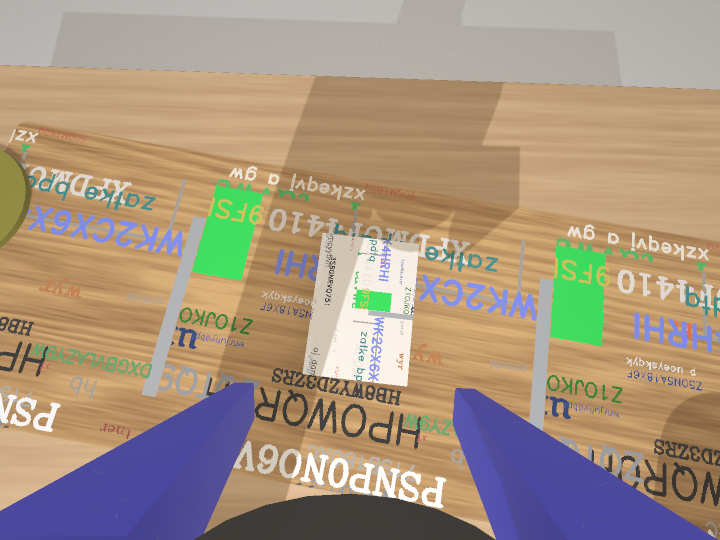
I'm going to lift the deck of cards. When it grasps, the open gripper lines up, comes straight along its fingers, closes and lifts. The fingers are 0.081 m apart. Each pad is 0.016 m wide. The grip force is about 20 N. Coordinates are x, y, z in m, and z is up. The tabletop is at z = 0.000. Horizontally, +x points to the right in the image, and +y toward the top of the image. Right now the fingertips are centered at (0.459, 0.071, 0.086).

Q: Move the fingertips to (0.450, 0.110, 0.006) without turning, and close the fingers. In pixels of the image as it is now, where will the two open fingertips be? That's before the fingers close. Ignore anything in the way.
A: (281, 313) and (402, 316)

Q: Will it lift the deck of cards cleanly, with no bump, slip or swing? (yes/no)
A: no

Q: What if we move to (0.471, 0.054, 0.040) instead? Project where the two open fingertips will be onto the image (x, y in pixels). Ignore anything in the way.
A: (300, 417) and (451, 420)

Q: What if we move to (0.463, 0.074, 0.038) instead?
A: (289, 376) and (436, 380)

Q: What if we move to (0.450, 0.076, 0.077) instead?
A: (240, 384) and (426, 388)

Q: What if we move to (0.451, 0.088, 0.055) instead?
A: (259, 353) and (419, 357)

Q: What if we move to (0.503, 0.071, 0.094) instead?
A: (364, 404) and (575, 409)

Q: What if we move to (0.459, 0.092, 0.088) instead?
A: (256, 347) and (452, 352)

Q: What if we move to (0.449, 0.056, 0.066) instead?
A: (243, 425) and (420, 429)
